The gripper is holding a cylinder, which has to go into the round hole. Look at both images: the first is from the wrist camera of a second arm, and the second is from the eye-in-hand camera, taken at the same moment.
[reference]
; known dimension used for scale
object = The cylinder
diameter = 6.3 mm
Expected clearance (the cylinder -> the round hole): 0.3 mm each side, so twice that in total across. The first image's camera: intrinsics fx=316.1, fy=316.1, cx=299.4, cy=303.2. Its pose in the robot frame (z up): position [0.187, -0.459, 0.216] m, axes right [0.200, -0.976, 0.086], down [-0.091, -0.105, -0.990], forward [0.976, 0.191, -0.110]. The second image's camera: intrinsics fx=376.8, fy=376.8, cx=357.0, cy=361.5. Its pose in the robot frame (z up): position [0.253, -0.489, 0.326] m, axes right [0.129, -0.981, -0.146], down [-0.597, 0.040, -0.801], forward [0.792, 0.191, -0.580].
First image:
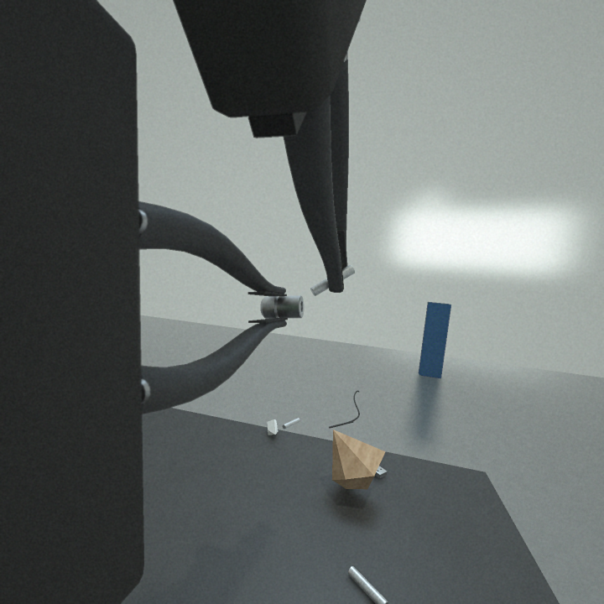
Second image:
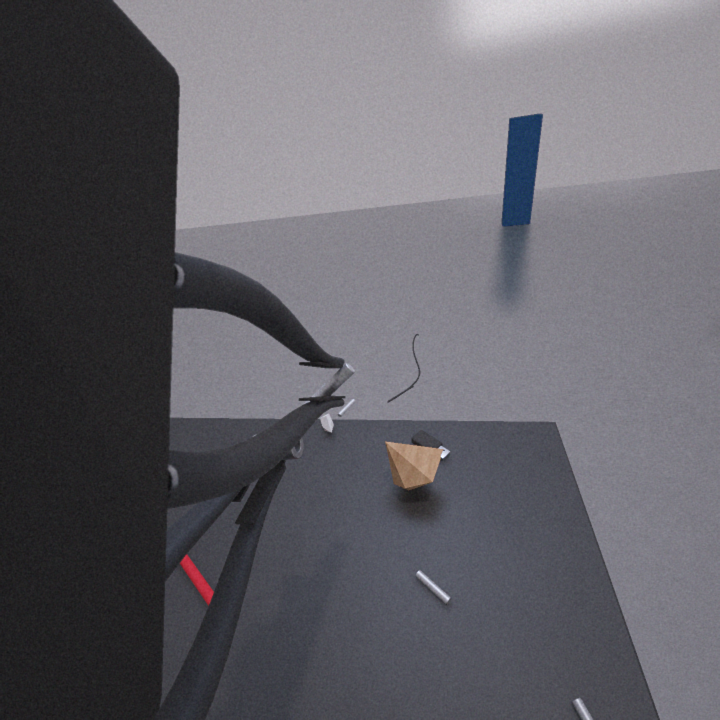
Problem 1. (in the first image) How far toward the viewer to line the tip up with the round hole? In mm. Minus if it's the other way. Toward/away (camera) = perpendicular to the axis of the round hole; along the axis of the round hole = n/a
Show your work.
The first image: tip at [312, 292], round hole at [301, 306]
The second image: tip at [307, 408], round hole at [297, 444]
Let g be the gap along the axis, d the offset away from the first image's camera, and s the offset downward in the first image
s ≈ -8.8 mm
In the first image it looks 7.0 mm out along the axis: 0.98 g + 0.2 d = 7.0
In the second image it looks -16.9 mm across the axis (down is positive): -0.68 d + 0.74 s = -16.9
Solving: g = 4.0 mm, d = 15.3 mm
Answer: 15.3
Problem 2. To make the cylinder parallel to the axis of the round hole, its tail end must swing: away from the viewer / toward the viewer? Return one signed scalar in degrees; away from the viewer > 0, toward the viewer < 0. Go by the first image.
-21
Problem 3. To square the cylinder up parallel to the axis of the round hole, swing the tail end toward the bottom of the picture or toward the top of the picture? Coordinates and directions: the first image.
Down
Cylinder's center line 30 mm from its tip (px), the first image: [352, 269]
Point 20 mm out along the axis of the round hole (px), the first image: [335, 306]
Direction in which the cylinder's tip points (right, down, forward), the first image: [-0.86, 0.50, -0.13]
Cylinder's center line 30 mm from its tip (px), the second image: [350, 367]
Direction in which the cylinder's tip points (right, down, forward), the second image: [-0.71, 0.68, 0.19]
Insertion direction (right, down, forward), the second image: [-0.95, 0.14, 0.26]
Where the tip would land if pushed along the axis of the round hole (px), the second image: [300, 409]
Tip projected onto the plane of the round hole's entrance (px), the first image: [306, 292]
